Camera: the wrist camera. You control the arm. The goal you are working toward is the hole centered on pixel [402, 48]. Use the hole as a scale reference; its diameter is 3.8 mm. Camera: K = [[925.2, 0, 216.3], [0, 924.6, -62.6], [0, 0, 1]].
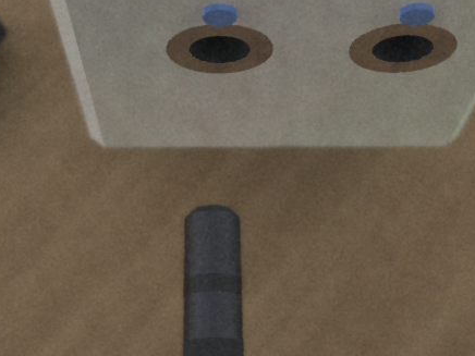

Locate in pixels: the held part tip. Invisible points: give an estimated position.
(212, 210)
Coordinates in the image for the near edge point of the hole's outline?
(404, 34)
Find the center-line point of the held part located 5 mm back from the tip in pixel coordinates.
(212, 294)
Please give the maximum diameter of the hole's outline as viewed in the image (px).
62 px
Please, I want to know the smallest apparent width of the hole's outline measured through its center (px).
27 px
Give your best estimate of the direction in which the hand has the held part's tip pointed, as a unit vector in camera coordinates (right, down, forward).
[-0.01, -0.84, 0.55]
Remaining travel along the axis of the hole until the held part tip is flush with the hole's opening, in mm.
8.2 mm
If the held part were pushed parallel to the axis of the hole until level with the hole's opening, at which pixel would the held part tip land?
(212, 89)
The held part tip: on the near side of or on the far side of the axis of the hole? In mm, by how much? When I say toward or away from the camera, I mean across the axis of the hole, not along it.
far side, 4.6 mm
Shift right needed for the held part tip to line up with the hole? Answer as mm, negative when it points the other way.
12.4
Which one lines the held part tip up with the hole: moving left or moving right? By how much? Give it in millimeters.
right, 12.4 mm
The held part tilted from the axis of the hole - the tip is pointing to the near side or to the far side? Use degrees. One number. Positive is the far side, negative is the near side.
-1
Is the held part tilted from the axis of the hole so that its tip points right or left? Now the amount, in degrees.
0 degrees
